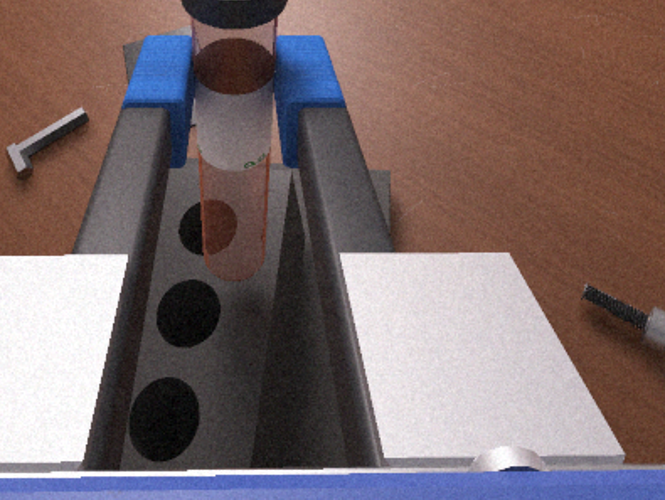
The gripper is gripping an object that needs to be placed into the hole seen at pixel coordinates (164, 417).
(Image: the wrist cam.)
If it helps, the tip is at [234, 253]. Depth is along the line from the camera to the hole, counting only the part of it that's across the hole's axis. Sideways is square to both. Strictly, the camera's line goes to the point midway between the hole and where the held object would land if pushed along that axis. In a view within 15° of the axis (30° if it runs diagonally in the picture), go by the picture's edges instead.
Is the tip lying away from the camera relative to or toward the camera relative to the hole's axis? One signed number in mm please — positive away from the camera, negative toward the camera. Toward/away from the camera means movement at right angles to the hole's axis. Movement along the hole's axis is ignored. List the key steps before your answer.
Tip at [234, 253], hole at [164, 417]
Gap along the axis ≈ 10.6 mm
Pushed straight in, it lands at [241, 272]
Its miss has a component of 73.3 px away from the camera
Scale that way ≈ 3.99 px/mm
Offset = 73.3 / 3.99 = 18.4 mm
So: 18.4

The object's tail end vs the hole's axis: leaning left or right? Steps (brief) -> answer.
Tip at [234, 253]
50 mm back along its center line: [234, 123]
If it were straight, that would be at [192, 141]
The difference has a component of 45.6 px right
At about 4.82 px/mm, that's 45.6 / 4.82 = 9.5 mm
Its tail end leans asin(9.5 / 50) = 11° that way, so its tip points left
So: right

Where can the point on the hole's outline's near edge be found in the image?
[180, 454]

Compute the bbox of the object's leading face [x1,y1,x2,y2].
[206, 229, 261, 280]
